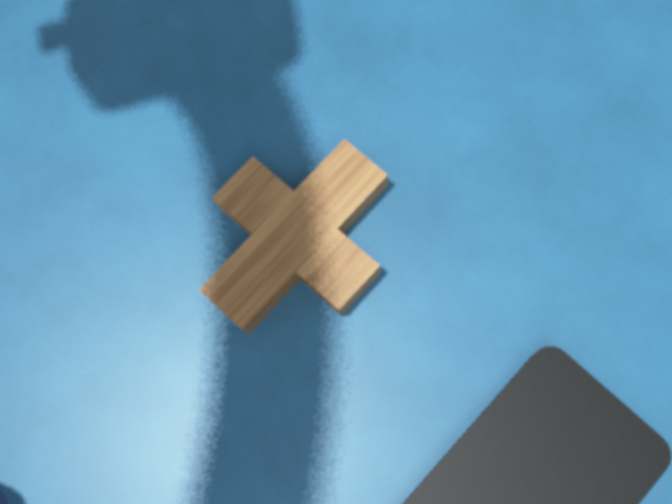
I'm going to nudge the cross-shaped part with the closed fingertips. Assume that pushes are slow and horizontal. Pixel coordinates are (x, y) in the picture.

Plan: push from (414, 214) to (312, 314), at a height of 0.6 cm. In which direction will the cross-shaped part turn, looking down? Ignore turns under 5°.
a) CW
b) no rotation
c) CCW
a
